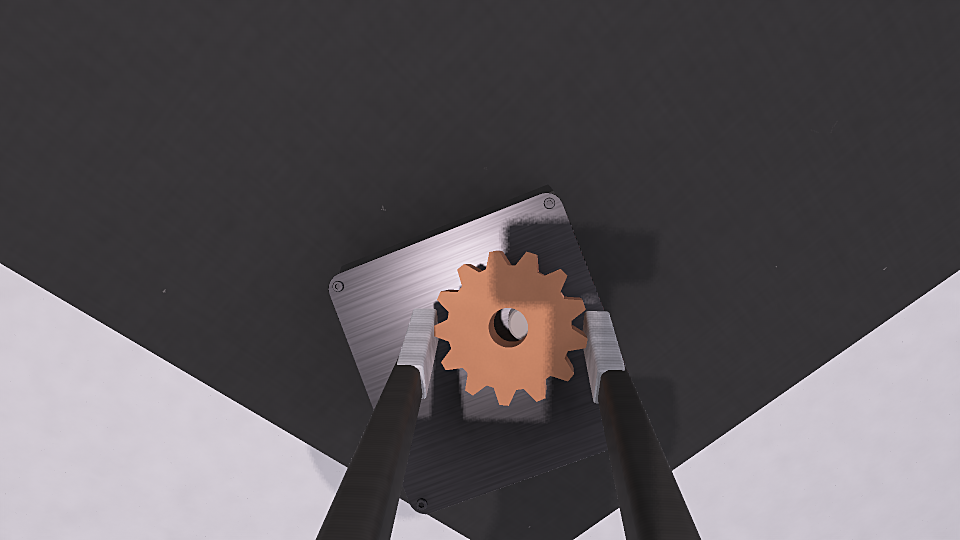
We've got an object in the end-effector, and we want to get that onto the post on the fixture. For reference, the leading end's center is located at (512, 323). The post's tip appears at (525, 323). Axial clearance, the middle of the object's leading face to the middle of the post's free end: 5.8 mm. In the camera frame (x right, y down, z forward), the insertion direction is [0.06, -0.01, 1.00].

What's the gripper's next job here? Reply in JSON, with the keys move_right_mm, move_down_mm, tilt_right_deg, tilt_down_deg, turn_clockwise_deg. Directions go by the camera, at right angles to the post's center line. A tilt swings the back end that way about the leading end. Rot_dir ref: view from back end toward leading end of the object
{"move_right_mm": 5.3, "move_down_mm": 0.8, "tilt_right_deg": 6, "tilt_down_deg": 0, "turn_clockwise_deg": 0}
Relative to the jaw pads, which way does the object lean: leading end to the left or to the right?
Right
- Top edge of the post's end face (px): (525, 308)
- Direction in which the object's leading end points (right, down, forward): [0.17, -0.01, 0.99]
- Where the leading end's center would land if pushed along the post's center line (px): (511, 321)
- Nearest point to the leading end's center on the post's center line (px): (526, 325)
